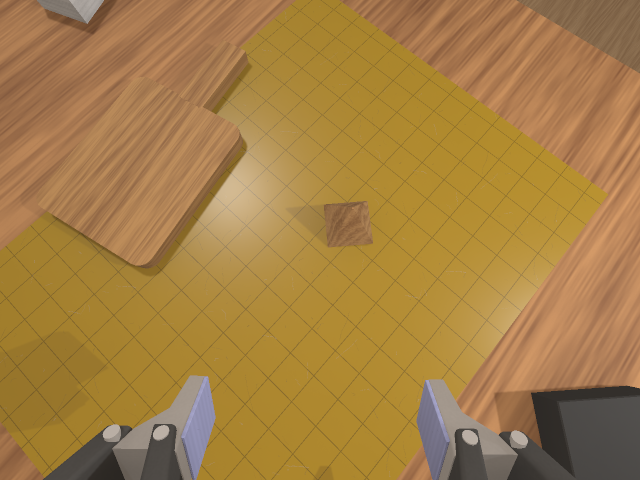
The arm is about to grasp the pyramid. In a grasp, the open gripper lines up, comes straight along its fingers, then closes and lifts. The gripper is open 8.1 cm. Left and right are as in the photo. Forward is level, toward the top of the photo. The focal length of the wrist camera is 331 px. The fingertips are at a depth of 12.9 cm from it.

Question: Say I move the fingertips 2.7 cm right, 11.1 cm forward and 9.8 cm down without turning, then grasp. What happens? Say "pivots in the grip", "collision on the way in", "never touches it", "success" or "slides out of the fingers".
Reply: slides out of the fingers

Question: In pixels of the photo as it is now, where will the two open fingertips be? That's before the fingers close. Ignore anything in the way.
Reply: [299, 209] and [406, 211]

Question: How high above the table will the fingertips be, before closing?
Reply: 3.7 cm
